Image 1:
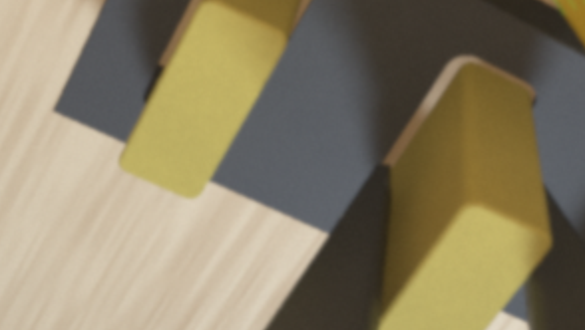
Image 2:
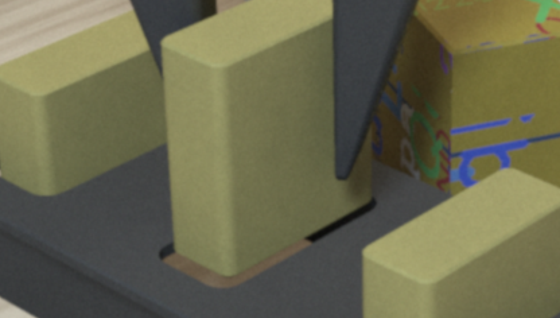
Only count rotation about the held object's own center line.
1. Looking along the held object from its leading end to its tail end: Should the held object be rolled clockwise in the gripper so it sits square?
yes

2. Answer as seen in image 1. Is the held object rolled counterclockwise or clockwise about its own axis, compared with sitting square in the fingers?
clockwise
